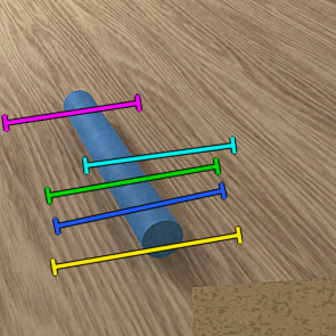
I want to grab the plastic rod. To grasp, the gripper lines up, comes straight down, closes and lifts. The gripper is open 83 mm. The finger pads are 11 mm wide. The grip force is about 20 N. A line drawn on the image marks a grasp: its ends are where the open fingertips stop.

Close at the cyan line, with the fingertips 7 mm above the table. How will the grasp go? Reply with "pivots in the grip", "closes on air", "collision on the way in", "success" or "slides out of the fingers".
success
